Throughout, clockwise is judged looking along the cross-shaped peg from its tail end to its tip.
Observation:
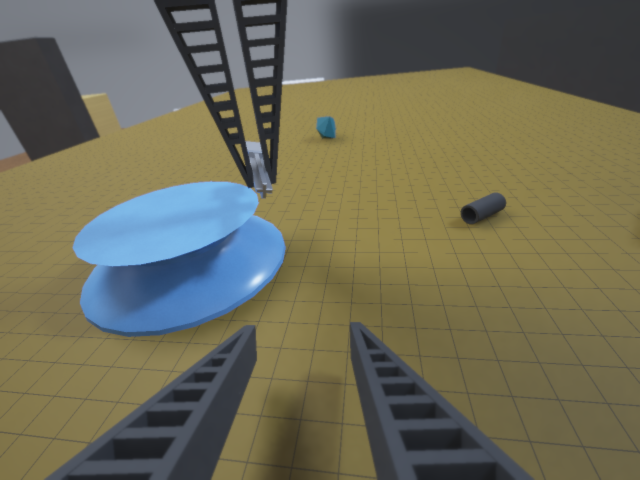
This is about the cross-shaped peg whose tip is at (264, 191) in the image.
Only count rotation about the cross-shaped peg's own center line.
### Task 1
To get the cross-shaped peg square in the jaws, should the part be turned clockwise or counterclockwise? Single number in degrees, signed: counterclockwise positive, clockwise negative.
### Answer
-15
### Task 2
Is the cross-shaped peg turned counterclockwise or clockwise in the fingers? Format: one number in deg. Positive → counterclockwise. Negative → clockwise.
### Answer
+15
